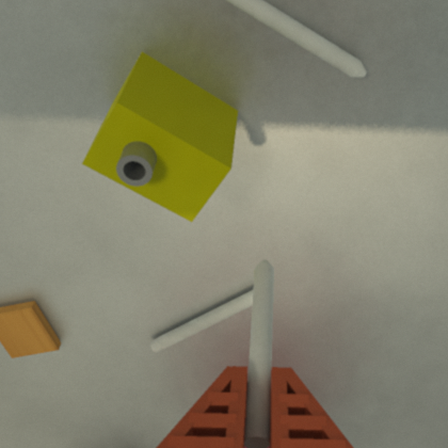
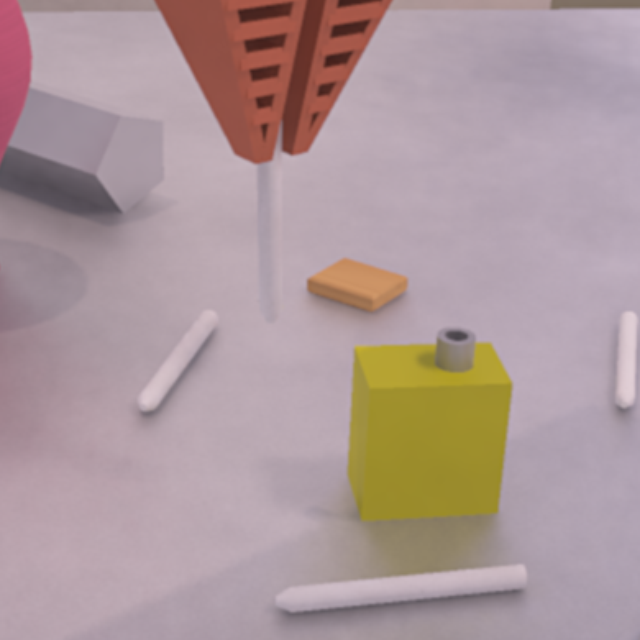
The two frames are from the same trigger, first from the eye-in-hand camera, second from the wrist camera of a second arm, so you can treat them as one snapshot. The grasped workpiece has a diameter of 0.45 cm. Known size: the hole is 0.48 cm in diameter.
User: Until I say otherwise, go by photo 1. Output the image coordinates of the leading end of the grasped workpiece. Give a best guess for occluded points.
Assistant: [264, 262]

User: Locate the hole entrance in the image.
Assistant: [134, 170]

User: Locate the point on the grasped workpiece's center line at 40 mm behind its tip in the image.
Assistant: [258, 408]

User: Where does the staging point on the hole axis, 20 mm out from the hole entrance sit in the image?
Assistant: [115, 224]

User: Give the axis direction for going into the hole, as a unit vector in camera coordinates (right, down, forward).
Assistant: [0.00, -0.59, 0.81]

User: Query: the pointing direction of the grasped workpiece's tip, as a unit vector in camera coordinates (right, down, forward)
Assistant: [0.02, -0.65, 0.76]

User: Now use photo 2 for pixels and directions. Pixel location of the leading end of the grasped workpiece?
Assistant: [270, 321]

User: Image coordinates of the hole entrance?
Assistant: [456, 335]

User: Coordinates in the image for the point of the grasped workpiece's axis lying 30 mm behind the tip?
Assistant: [269, 171]

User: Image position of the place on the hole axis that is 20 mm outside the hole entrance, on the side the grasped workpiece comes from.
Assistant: [465, 241]

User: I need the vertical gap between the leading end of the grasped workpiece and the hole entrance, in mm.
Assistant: 2.3 mm

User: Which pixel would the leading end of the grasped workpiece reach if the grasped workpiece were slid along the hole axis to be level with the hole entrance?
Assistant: [270, 332]

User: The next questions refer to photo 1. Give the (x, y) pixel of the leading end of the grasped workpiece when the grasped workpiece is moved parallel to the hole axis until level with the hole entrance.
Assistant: [264, 256]

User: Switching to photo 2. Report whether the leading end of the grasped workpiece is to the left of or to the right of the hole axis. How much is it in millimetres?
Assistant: Left, 36.1 mm

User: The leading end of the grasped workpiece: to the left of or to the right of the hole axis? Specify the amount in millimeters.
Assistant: Left, 36.1 mm

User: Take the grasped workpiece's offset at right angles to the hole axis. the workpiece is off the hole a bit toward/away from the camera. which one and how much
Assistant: toward, 3.7 mm

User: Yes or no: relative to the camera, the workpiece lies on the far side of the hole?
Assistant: No

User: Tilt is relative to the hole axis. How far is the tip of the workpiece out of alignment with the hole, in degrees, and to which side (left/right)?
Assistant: 2 degrees, right

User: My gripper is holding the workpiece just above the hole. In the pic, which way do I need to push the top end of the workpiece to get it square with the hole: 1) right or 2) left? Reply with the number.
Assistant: 1

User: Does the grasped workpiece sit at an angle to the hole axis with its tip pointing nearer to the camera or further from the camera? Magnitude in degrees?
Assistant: Nearer, 3 degrees

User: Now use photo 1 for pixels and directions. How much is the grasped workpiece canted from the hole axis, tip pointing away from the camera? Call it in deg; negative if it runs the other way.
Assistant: -4

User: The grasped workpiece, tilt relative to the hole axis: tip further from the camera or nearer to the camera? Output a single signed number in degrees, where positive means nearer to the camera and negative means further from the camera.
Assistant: 4
